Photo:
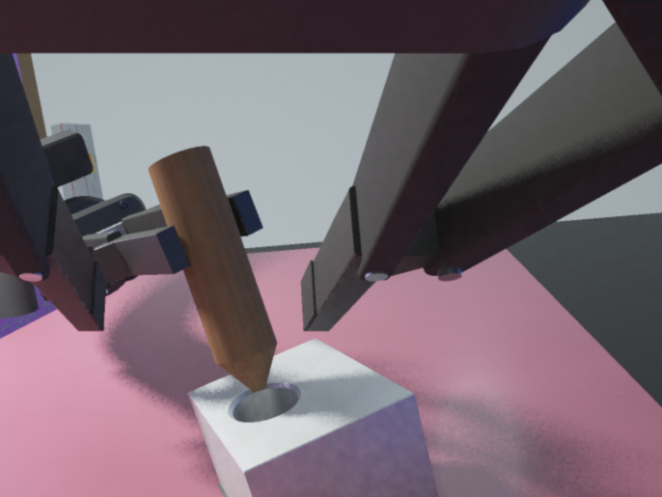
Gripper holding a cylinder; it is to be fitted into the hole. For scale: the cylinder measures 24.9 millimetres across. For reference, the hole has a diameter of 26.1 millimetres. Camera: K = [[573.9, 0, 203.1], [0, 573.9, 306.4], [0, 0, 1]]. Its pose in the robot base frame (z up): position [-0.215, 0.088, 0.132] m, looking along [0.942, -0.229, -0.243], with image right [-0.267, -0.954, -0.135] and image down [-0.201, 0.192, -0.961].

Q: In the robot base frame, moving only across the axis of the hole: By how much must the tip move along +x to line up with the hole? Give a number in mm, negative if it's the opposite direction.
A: -1.8
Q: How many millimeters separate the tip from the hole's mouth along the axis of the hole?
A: 4.7 mm
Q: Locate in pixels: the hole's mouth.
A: (263, 401)
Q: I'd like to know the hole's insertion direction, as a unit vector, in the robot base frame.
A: [0.00, -0.18, -0.98]
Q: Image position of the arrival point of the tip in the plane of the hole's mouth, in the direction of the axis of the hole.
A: (262, 399)
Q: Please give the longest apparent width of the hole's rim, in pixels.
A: 68 px
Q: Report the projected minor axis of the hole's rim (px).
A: 31 px
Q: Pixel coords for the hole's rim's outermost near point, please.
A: (268, 417)
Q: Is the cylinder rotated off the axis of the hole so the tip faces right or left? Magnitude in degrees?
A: Right, 1°
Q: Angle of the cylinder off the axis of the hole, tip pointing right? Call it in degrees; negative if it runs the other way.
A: 1
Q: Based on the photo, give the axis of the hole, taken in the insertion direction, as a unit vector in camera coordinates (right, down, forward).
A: [0.31, 0.91, 0.28]
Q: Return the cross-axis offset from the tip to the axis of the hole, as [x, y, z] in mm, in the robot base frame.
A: [-1.8, 0.2, 0.0]
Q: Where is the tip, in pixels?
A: (259, 389)
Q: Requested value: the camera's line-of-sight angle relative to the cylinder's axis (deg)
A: 78°
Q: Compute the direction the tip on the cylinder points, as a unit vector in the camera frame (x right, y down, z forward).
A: [0.33, 0.94, 0.04]
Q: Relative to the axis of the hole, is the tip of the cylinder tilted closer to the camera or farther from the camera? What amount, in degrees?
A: Closer, 14°
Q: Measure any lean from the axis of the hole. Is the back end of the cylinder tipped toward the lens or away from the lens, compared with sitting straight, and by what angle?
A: Away from the lens, 14°
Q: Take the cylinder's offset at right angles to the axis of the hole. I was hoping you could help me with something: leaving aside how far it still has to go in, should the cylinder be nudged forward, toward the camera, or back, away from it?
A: forward
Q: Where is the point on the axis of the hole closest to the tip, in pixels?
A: (260, 390)
